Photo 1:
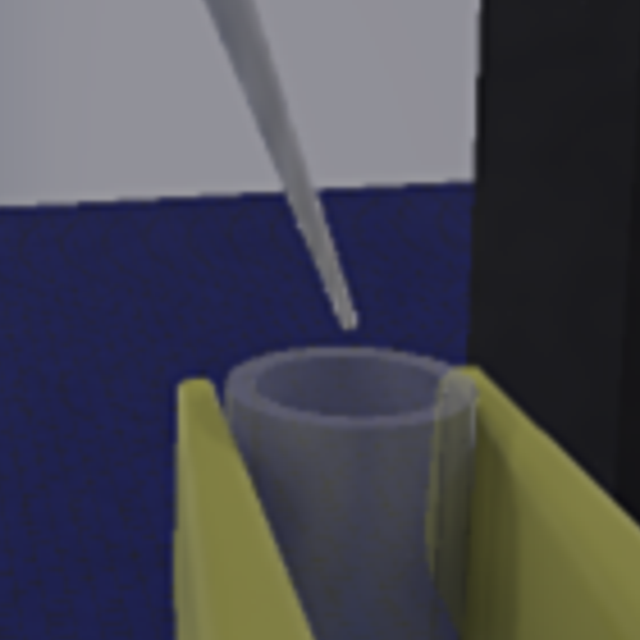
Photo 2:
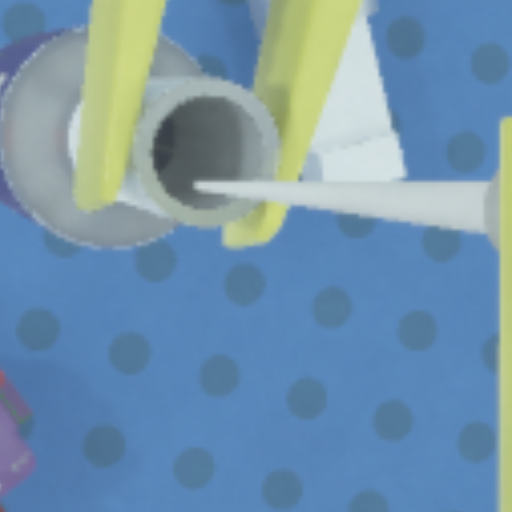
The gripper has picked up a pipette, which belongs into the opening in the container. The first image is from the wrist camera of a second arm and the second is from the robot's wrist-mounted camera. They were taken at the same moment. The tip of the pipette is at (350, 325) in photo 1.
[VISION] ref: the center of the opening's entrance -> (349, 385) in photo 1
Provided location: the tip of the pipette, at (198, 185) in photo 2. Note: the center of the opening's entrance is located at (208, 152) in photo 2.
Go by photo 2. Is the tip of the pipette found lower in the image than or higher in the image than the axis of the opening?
lower
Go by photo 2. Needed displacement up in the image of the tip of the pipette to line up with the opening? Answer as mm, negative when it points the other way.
3.5
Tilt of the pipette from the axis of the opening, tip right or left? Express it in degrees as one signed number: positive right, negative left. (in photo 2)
-22
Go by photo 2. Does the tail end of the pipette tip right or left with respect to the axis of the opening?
right
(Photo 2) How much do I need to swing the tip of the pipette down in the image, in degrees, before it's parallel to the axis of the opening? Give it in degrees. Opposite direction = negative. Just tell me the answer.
0
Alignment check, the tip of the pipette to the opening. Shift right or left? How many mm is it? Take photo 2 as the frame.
right, 1.8 mm
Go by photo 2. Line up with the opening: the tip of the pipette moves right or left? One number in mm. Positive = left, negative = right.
-1.8
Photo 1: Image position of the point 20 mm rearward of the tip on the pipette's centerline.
(258, 77)
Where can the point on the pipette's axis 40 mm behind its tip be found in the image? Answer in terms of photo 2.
(438, 203)
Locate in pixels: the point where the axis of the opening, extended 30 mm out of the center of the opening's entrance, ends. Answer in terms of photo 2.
(275, 164)
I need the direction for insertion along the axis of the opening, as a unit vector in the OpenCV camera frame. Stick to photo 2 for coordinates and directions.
[-0.20, -0.02, 0.98]
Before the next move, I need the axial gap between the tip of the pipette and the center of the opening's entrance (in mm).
3.1 mm
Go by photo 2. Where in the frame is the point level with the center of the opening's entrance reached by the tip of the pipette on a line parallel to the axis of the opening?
(192, 184)
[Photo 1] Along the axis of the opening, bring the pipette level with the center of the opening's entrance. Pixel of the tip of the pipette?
(348, 366)
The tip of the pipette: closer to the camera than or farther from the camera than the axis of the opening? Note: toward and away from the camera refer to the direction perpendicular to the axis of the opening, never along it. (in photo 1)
farther
